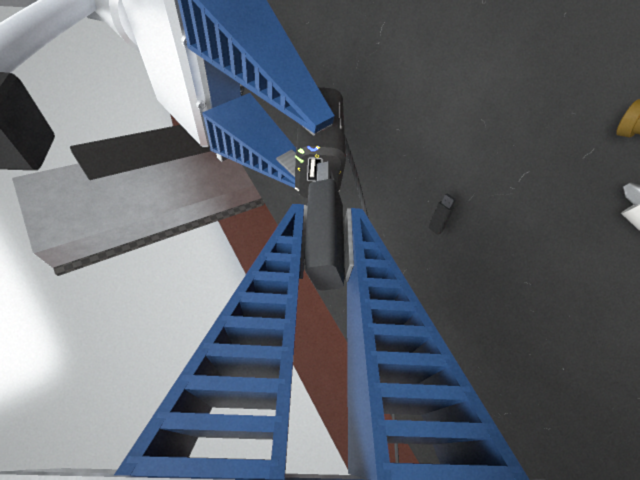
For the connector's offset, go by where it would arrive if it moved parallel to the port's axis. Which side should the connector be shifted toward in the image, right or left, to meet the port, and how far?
Left, 5.1 mm
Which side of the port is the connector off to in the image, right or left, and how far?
Right, 5.1 mm
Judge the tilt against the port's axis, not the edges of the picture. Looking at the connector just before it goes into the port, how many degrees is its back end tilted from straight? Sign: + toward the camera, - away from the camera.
+2°
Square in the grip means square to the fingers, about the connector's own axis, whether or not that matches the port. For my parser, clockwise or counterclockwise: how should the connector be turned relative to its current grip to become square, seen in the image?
clockwise
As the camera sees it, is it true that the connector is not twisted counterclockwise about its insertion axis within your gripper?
No
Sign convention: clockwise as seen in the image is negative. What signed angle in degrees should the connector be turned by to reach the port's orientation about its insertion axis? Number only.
-20
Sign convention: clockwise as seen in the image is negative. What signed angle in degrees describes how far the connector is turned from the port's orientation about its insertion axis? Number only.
20
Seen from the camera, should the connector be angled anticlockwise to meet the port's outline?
No
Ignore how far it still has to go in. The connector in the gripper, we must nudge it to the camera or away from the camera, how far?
Away from the camera, 4.1 mm.
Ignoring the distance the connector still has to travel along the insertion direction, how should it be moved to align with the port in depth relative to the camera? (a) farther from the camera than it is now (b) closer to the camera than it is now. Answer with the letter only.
a
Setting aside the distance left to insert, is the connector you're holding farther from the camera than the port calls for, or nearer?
Nearer
